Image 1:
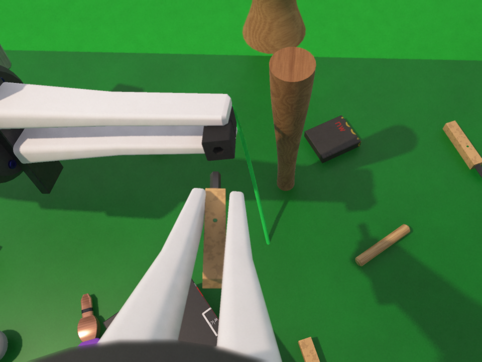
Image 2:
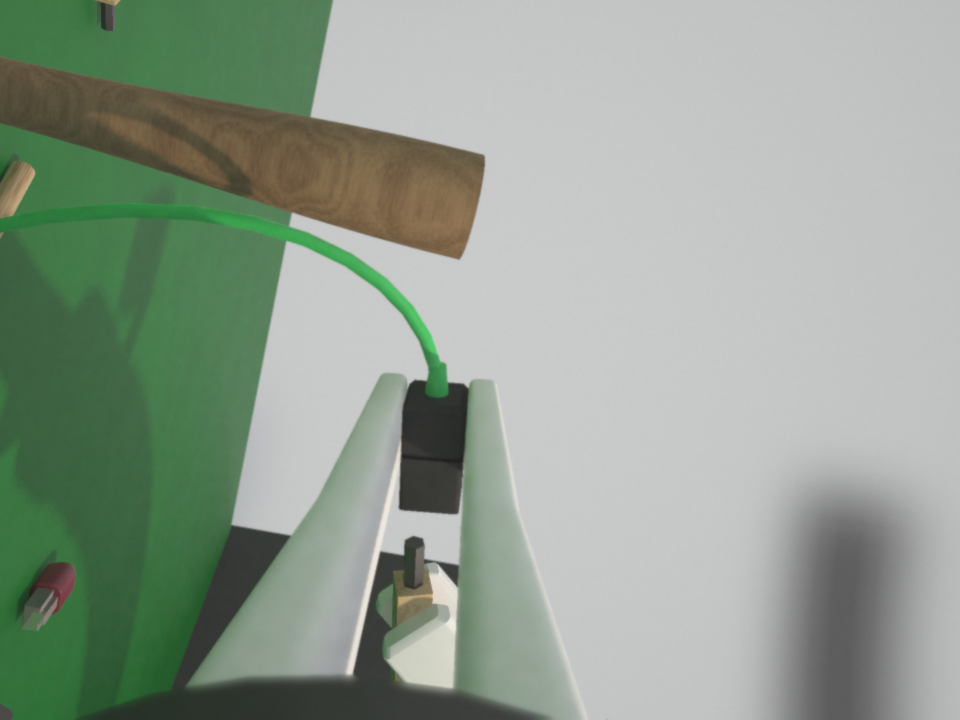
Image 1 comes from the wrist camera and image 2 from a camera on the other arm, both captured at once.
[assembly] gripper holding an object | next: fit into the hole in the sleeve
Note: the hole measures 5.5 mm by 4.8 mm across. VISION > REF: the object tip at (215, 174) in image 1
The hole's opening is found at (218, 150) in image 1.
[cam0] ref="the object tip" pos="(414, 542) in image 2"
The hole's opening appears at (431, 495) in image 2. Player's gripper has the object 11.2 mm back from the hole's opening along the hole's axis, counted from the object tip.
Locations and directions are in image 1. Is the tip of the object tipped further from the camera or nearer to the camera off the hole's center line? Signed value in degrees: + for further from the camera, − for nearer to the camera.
1

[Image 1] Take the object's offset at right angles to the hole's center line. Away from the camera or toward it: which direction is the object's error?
Away from the camera.

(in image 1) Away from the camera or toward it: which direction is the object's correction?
Toward the camera.

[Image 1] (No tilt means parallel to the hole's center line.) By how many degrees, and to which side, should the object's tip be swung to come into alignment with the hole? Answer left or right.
4 degrees, right

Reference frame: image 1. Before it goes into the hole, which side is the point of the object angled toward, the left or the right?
It's angled toward the left.

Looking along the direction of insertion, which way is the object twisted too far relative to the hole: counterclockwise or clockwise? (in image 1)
clockwise

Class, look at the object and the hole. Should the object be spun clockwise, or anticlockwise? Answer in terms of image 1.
anticlockwise
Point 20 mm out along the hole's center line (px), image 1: (215, 185)
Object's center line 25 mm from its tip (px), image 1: (214, 221)
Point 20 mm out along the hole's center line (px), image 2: (427, 573)
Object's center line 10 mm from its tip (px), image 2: (413, 578)
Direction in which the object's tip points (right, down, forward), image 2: [0.07, -0.90, -0.43]
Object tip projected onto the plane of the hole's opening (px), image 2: (416, 497)
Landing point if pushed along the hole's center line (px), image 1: (217, 155)

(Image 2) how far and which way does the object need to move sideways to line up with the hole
3.1 mm right
